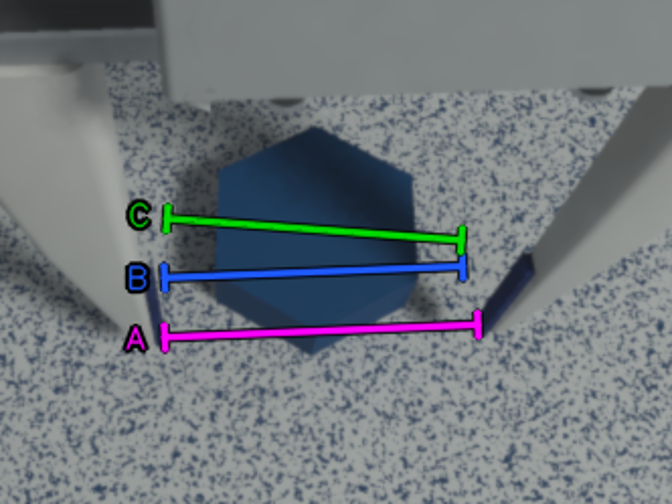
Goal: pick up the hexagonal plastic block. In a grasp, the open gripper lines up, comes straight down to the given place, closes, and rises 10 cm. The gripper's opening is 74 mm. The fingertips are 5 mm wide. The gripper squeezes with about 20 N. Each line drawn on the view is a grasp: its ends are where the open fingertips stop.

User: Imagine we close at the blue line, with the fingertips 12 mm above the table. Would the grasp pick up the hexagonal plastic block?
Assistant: Yes.
